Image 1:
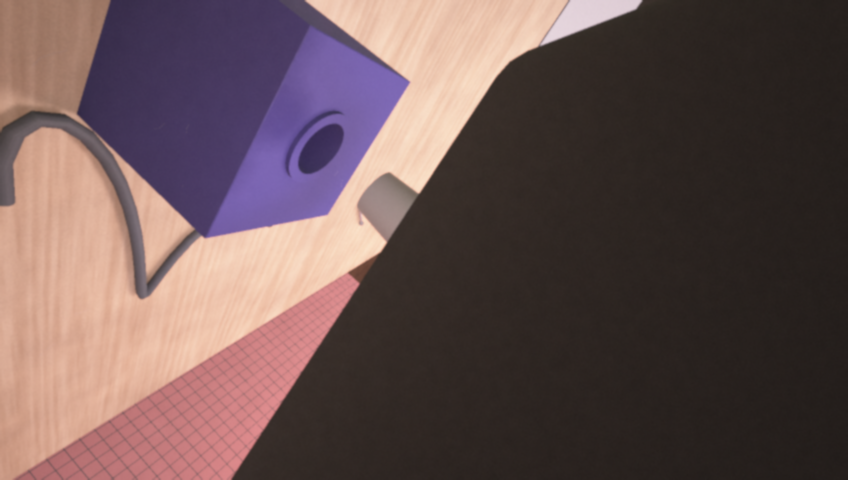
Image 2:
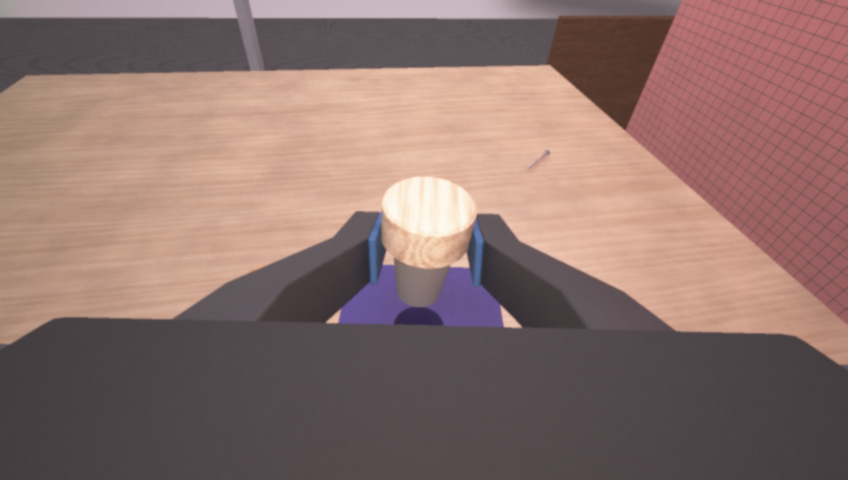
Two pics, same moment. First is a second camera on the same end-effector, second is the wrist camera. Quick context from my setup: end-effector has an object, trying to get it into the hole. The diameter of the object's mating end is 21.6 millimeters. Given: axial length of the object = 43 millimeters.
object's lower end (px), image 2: (418, 289)
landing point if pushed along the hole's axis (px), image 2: (416, 326)
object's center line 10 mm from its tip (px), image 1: (395, 210)
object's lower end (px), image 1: (374, 191)
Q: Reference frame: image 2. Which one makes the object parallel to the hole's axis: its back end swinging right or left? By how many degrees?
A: 3° left
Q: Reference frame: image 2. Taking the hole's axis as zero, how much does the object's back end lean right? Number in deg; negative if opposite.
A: 3
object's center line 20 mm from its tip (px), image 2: (423, 252)
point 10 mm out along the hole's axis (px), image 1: (341, 166)
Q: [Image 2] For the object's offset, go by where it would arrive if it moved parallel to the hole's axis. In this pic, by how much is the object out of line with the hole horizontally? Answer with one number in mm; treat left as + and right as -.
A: +1.0 mm
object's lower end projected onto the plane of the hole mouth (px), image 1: (323, 147)
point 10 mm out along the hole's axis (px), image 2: (419, 313)
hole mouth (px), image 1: (321, 149)
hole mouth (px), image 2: (418, 327)
